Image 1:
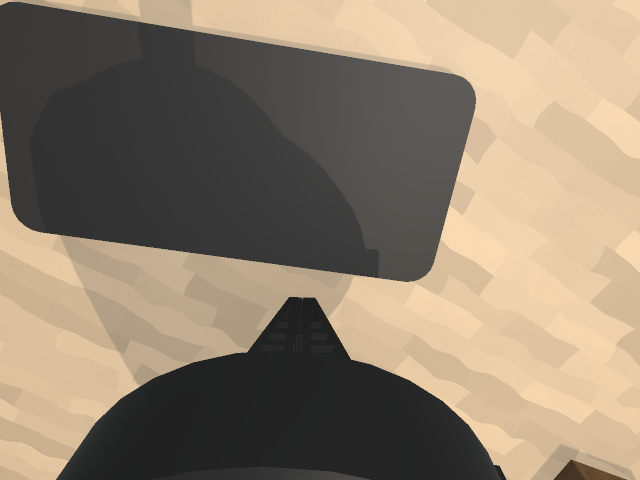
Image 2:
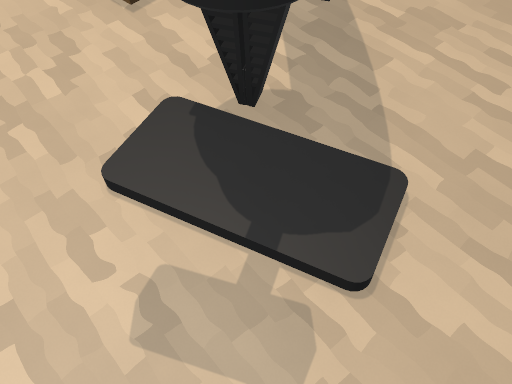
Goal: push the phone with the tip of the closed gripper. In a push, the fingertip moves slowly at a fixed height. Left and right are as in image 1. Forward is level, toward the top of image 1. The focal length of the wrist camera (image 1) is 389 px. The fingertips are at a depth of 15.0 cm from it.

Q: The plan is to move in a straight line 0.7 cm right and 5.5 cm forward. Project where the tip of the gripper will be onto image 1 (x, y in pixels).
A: [320, 168]

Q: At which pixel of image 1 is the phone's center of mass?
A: [237, 156]

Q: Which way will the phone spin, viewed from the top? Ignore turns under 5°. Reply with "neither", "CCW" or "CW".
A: CCW

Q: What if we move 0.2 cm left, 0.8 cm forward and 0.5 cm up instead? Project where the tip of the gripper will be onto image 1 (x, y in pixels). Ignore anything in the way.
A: [295, 300]

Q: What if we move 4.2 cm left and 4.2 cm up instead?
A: [149, 388]

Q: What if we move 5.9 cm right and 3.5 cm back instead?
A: [444, 385]
